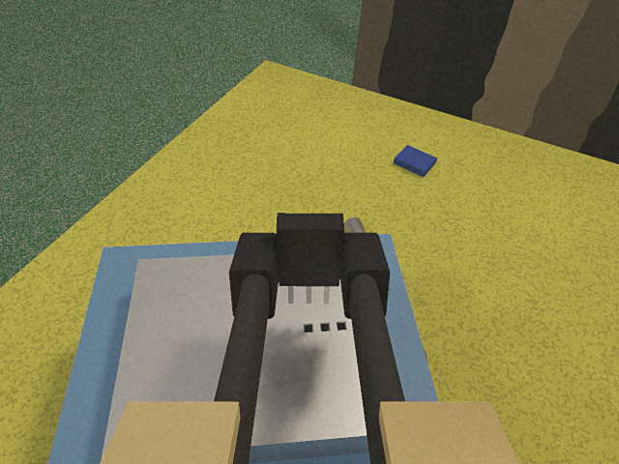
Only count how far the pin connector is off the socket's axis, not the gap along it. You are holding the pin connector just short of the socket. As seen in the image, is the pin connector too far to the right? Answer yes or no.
No
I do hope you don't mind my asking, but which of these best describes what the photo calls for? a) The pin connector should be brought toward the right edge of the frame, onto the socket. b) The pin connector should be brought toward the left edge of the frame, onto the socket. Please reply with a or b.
a
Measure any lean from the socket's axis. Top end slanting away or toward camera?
away
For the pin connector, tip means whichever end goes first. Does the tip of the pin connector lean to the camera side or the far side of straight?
It leans to the camera side, by 2°.
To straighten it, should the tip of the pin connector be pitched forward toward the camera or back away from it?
The tip should be pitched back away from the camera.
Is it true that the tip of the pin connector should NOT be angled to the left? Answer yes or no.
no
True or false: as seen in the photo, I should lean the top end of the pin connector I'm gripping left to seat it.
False
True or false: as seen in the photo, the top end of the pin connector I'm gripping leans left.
True
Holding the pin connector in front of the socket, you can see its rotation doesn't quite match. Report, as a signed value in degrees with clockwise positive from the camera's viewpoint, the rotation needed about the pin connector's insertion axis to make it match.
-6 degrees
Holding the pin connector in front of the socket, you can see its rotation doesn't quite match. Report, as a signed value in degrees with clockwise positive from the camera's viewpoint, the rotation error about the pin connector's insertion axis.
+6 degrees
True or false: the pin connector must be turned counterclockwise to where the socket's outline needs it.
True
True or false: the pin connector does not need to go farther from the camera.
True
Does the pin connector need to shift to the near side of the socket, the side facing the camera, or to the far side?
near
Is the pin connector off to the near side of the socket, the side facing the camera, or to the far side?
far
